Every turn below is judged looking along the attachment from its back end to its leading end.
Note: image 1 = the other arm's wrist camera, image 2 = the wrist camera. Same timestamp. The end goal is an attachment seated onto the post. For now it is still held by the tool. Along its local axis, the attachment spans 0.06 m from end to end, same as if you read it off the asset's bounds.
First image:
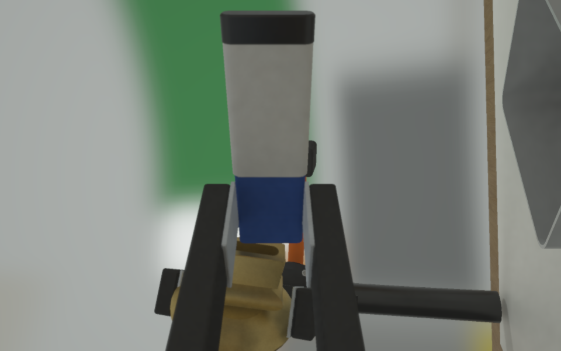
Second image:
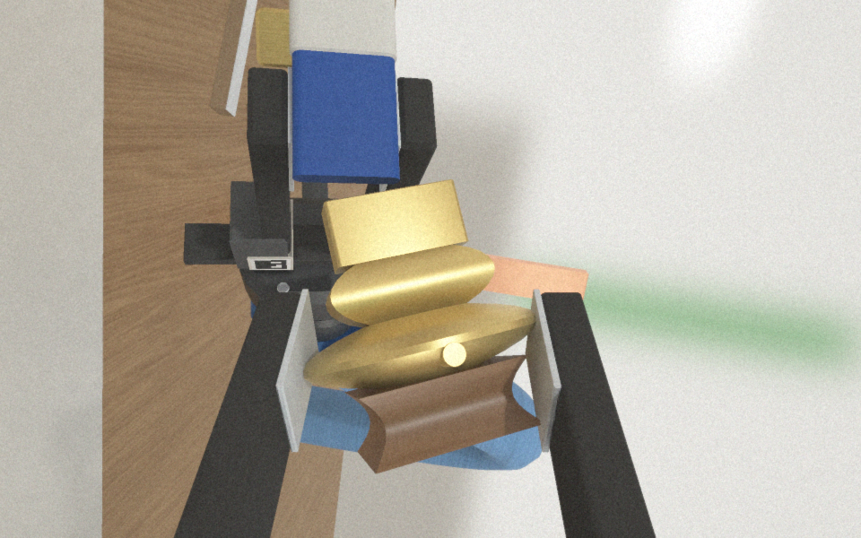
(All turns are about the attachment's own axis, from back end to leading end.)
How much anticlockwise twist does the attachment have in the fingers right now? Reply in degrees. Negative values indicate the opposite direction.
-14
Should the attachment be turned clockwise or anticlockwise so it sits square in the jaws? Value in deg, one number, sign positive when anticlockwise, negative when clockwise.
14
